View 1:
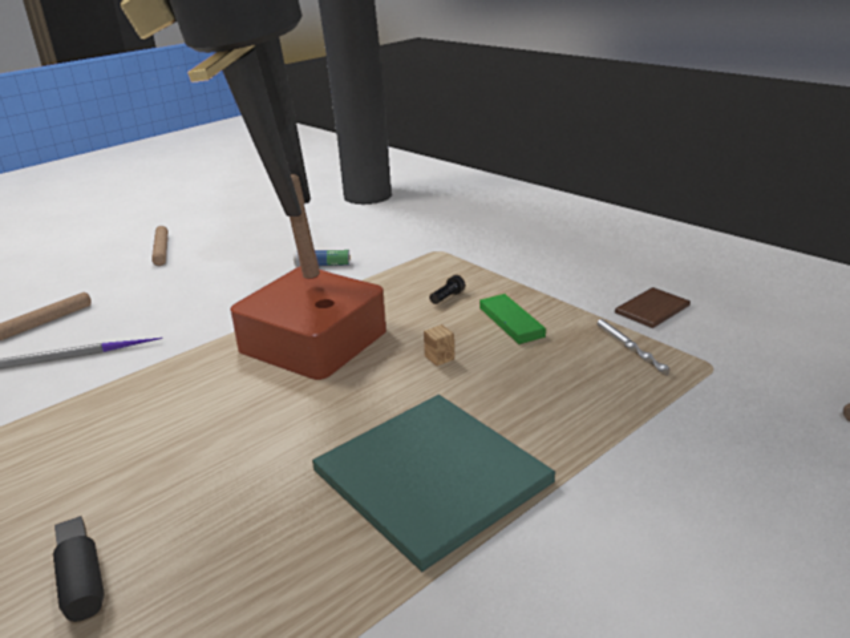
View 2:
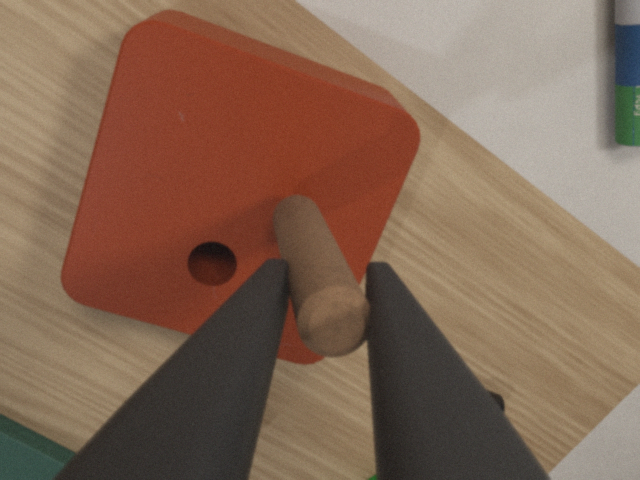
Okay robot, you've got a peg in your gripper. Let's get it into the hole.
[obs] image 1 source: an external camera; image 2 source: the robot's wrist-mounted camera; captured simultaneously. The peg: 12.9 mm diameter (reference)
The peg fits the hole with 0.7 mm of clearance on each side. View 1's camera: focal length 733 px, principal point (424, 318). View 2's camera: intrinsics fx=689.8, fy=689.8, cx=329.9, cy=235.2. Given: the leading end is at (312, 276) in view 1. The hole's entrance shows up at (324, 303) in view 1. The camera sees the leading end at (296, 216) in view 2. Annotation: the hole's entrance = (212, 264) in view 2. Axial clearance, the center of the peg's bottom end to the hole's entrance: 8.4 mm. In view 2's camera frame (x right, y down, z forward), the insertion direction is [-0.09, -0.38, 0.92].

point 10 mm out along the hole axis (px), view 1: (323, 291)
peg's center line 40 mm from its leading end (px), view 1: (300, 225)
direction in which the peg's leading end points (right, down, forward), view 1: [0.15, 0.89, 0.42]
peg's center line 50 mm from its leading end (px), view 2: (318, 276)
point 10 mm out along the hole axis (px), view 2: (209, 279)
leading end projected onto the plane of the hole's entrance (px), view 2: (294, 206)
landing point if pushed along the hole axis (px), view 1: (313, 287)

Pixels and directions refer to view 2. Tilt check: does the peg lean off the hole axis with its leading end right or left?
left

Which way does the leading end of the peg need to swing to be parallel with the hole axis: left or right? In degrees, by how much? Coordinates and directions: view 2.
right, 2.3°

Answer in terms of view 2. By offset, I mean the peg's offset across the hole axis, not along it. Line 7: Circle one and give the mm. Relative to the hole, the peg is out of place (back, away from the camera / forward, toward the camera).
Forward, toward the camera, 18.8 mm

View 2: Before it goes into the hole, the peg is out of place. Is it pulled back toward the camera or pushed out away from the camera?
Pulled back

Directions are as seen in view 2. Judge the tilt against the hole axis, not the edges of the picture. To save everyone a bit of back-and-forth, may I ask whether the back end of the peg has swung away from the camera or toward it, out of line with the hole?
Toward

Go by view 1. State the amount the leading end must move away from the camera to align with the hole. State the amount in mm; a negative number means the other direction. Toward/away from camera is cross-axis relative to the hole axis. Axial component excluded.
-28.7
